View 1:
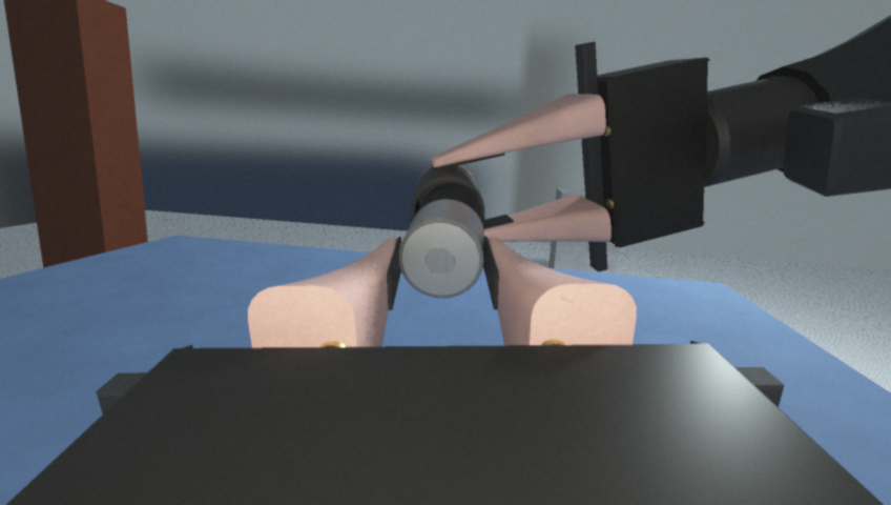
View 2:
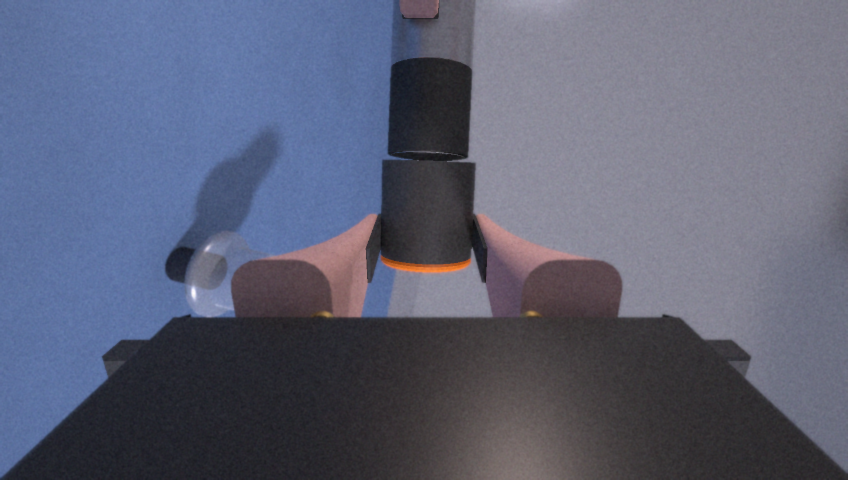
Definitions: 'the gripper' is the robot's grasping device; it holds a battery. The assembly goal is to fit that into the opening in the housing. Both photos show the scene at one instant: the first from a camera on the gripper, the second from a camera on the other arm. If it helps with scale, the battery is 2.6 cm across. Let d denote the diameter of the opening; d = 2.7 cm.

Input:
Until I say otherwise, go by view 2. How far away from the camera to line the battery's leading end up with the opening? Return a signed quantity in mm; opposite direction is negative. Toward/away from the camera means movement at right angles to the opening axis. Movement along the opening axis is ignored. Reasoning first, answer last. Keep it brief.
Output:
View 2: tip at (427, 156), opening at (429, 161)
View 1: tip at (452, 214), opening at (447, 213)
Let g be the gap along the axis, d the offset away from view 2's camera, and s the offset to the right in view 2
s ≈ -0.4 mm
In view 2 it looks 1.3 mm out along the axis: 1.0 g - 0.01 d = 1.3
In view 1 it looks 2.1 mm across the axis (right is positive): -0.99 d - 0.13 s = 2.1
Solving: g = 1.3 mm, d = -2.1 mm
=> 2.1

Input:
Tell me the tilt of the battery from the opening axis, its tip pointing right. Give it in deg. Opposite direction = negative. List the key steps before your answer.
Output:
Tip at (427, 156)
30 mm back along its center line: (432, 61)
If it were straight, that would be at (431, 58)
The difference has a component of 0.9 px right
At about 3.19 px/mm, that's 0.9 / 3.19 = 0.3 mm
Its rear end leans asin(0.3 / 30) = 1° that way, so its tip points left
=> -1

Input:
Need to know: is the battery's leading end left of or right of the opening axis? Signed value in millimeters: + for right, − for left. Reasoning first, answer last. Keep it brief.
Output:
Tip at (427, 156), opening at (429, 161)
Gap along the axis ≈ 1.3 mm
Pushed straight in, it lands at (427, 160)
Its miss has a component of 1.3 px left
Scale that way ≈ 3.09 px/mm
Offset = 1.3 / 3.09 = 0.4 mm
=> -0.4

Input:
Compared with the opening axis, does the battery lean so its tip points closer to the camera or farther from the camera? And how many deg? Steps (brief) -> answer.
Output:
Tip at (427, 156)
30 mm back along its center line: (432, 61)
If it were straight, that would be at (431, 58)
The difference has a component of 2.2 px farther from the camera
At about 0.77 px/mm, that's 2.2 / 0.77 = 2.9 mm
Its rear end leans asin(2.9 / 30) = 6° that way, so its tip points closer to the camera
=> 6 degrees closer
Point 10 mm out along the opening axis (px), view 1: (447, 220)
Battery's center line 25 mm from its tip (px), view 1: (447, 233)
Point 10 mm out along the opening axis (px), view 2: (430, 129)
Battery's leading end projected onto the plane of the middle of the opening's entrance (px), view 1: (452, 213)

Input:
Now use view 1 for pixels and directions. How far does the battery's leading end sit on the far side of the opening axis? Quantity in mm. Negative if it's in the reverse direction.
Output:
0.2

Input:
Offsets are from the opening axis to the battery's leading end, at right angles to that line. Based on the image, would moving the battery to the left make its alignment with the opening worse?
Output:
No

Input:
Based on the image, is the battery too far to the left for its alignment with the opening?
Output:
No

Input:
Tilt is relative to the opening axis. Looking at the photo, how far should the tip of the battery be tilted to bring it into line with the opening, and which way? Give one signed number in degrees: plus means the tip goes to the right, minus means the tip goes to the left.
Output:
-6°
